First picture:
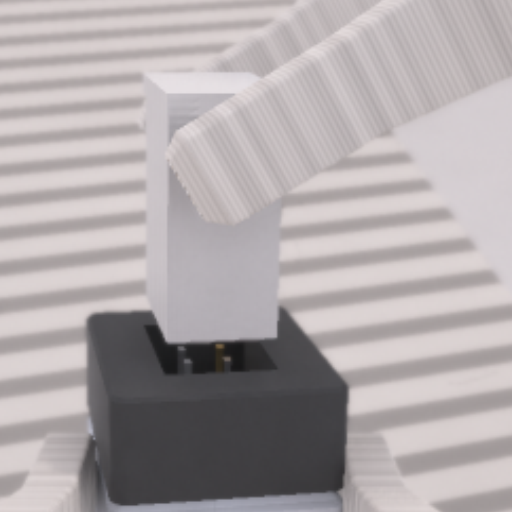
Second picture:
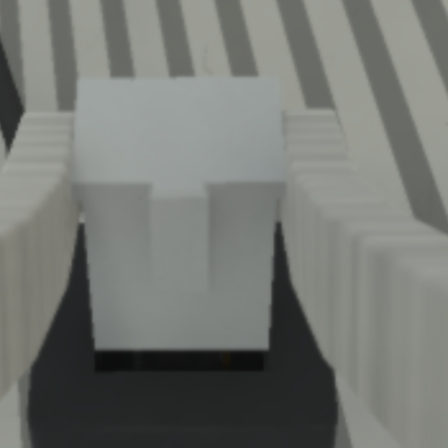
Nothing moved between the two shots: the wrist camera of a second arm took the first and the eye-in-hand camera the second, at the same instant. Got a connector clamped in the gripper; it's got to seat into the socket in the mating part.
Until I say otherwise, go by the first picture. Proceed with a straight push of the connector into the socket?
Yes. It's lined up and straight, so guide it straight in.
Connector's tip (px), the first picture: (208, 319)
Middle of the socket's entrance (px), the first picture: (207, 346)
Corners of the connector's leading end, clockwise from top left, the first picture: (145, 299), (244, 296), (277, 340), (166, 345)
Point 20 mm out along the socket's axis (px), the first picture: (210, 154)
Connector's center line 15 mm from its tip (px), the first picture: (210, 174)
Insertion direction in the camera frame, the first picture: [-0.02, 0.96, 0.29]
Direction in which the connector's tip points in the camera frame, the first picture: [-0.02, 0.96, 0.29]
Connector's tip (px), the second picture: (181, 300)
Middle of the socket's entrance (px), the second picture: (181, 318)
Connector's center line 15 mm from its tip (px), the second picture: (179, 198)
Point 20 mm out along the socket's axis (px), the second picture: (179, 183)
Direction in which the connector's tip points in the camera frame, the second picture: [0.02, 0.74, 0.68]
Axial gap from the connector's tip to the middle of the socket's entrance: 0.30 cm
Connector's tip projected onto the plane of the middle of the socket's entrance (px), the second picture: (181, 318)
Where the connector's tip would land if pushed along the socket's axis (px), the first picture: (207, 346)
